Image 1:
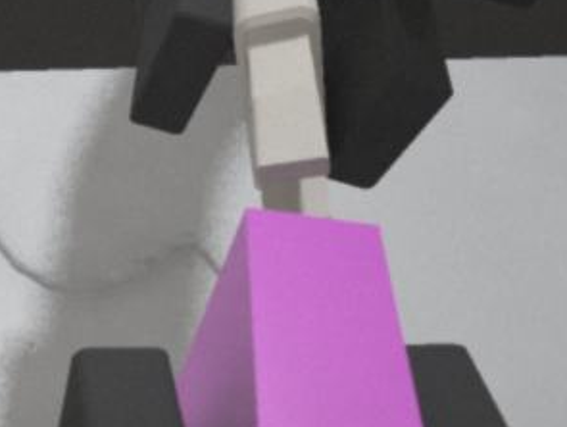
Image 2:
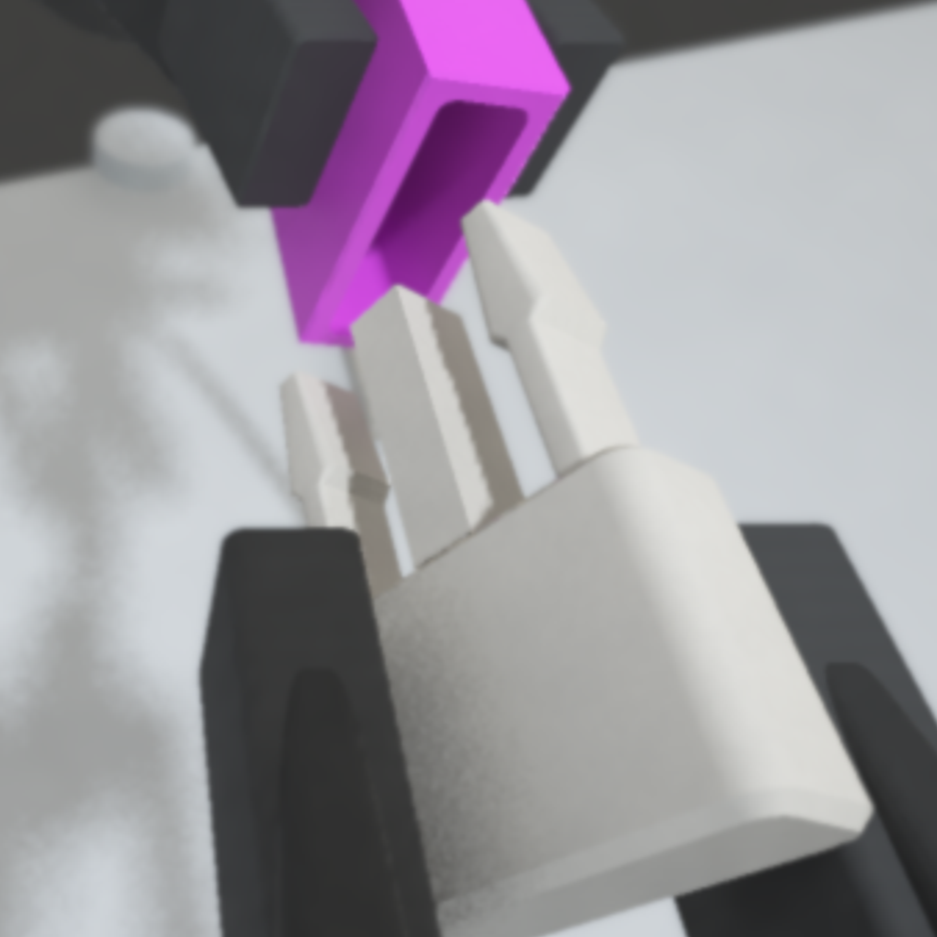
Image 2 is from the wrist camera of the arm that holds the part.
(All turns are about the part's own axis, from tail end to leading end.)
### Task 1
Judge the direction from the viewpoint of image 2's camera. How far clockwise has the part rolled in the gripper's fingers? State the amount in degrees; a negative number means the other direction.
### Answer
31

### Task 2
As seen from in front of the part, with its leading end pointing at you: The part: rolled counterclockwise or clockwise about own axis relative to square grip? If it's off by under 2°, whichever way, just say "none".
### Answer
Counterclockwise

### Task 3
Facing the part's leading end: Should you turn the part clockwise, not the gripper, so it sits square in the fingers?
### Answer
Yes

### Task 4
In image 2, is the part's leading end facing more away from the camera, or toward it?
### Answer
Away
